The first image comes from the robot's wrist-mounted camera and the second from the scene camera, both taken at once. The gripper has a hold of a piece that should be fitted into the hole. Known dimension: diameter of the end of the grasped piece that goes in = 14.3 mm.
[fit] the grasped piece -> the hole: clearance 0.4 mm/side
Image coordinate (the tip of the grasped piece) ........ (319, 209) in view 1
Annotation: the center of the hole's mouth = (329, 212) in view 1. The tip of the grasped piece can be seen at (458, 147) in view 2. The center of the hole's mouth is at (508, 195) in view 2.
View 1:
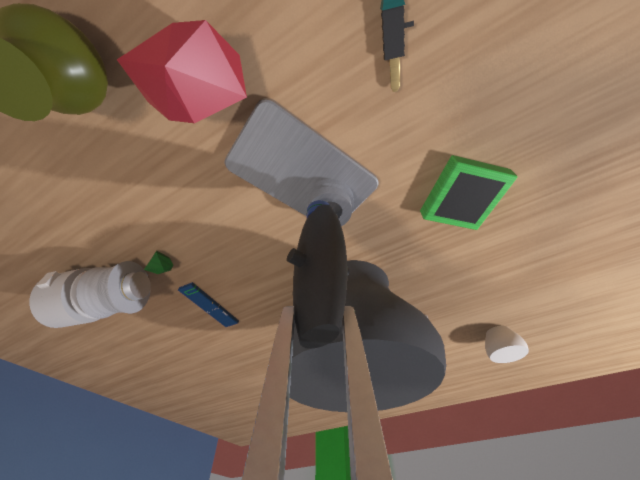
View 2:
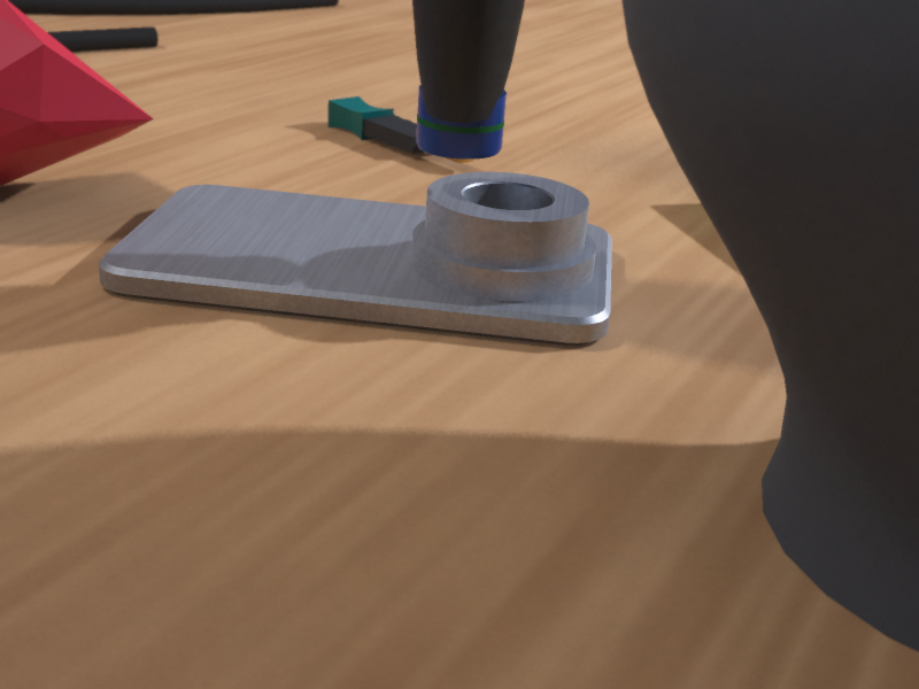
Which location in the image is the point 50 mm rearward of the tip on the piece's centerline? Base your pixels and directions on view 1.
(319, 275)

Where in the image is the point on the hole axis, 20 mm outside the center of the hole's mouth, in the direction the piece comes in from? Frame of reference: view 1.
(330, 233)

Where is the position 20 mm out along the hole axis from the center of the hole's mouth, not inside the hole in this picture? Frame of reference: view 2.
(518, 75)

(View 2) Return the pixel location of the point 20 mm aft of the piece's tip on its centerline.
(467, 25)

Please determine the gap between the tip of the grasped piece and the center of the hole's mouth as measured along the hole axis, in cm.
0.68 cm

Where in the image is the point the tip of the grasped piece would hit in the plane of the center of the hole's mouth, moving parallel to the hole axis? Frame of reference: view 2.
(456, 187)

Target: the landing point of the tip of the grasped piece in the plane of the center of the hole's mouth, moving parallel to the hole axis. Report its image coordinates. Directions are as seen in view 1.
(319, 203)

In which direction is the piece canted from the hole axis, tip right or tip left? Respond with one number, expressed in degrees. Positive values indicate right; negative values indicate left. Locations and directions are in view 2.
0

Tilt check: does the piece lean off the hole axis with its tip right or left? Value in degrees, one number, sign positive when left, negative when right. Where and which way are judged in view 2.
0

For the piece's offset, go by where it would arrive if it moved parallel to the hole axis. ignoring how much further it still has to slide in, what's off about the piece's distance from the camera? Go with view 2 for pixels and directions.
it's too far

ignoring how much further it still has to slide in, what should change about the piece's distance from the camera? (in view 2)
make it closer

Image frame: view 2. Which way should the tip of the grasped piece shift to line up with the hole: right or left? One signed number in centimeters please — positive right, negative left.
0.88
